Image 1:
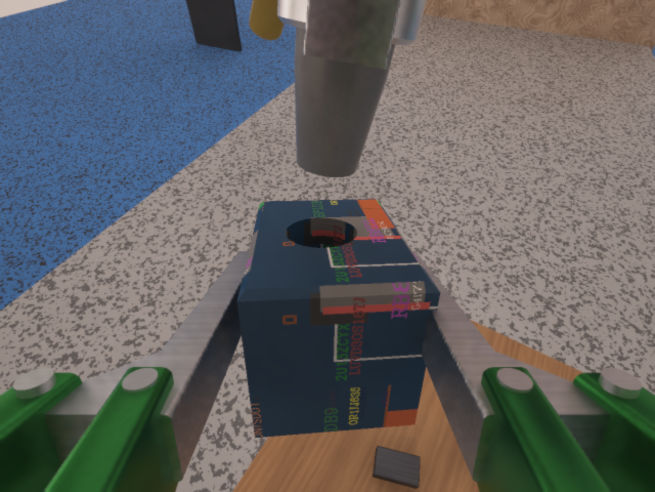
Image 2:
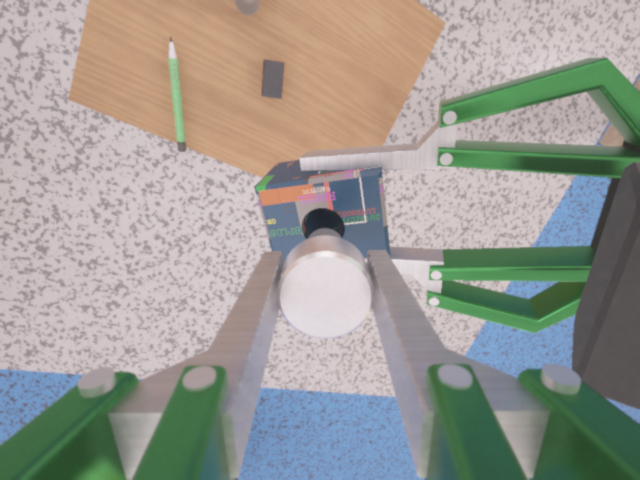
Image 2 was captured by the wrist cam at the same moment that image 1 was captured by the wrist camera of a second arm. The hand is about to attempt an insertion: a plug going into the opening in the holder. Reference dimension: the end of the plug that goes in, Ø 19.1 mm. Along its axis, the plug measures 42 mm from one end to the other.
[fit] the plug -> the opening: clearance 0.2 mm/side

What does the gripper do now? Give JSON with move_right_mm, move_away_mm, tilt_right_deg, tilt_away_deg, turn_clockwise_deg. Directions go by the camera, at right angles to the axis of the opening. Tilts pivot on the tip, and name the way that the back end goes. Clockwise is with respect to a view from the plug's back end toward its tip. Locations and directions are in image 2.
{"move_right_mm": -2.7, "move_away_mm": 2.2, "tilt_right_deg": -5, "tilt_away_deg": 10, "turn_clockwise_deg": 0}
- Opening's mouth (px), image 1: (321, 231)
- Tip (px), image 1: (326, 164)
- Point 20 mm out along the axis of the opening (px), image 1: (321, 156)
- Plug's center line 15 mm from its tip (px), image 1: (336, 97)
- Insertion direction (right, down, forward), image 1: [-0.01, 0.89, 0.45]
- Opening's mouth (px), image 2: (323, 228)
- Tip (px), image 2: (324, 245)
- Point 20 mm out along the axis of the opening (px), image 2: (316, 249)
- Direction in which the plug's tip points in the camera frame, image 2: [0.01, -0.32, 0.95]
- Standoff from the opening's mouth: 19 mm
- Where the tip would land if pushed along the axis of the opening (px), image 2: (330, 225)
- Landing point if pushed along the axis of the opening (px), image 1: (325, 236)
